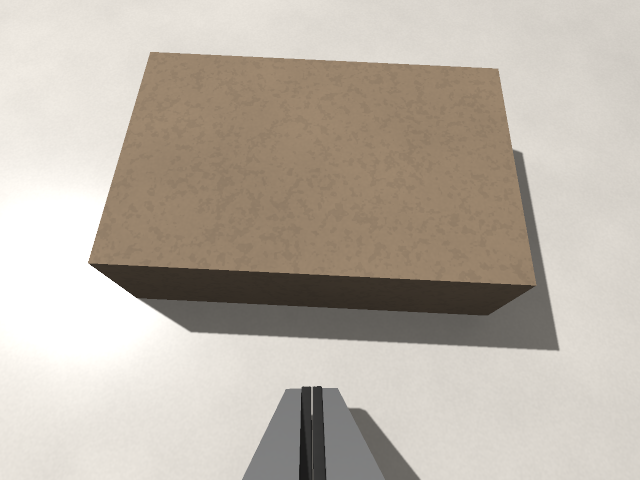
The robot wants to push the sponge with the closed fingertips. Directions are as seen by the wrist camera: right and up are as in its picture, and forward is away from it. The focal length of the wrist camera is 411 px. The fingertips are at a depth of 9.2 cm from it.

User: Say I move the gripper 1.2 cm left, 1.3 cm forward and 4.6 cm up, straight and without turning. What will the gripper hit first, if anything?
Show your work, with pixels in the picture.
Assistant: Path of the gripper's tip: [311, 402] to [264, 201]
Height above the table: 0.7 cm to 1.4 cm
After 2.2 cm, a finger hits the sponge at [296, 290].
Answer: The sponge

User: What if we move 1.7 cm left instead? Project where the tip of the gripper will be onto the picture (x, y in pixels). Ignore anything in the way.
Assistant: [235, 402]

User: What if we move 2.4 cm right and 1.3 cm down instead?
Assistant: [419, 462]

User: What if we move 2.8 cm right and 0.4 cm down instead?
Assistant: [435, 419]
